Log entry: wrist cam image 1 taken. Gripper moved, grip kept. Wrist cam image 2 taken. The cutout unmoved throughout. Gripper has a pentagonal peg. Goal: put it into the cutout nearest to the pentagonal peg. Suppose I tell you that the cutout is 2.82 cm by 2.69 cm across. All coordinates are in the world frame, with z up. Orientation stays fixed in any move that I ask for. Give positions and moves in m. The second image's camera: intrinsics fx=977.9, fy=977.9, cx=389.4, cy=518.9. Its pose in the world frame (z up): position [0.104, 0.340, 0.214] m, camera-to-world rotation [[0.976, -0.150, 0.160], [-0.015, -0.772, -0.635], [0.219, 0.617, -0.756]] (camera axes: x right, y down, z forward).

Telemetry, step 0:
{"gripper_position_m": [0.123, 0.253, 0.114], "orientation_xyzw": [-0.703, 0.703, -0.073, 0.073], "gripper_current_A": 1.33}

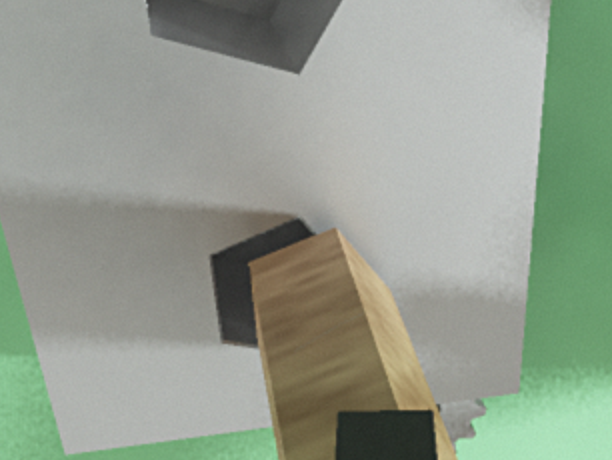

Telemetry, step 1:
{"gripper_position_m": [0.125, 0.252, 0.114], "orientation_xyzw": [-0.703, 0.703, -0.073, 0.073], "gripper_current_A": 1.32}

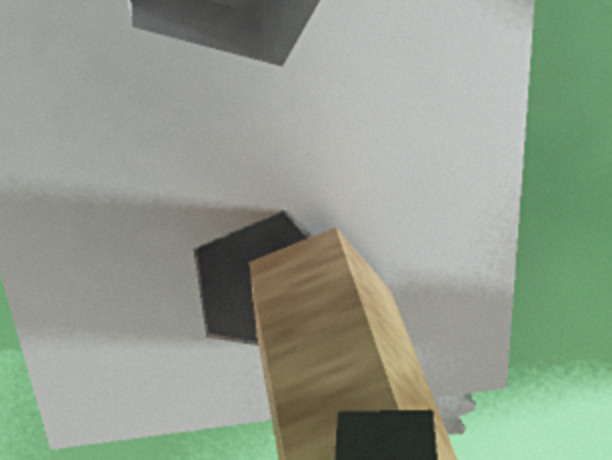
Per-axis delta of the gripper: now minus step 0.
[0.002, -0.001, 0.000]

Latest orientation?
[-0.703, 0.703, -0.073, 0.073]

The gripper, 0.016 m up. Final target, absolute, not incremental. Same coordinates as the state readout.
[0.125, 0.252, 0.130]
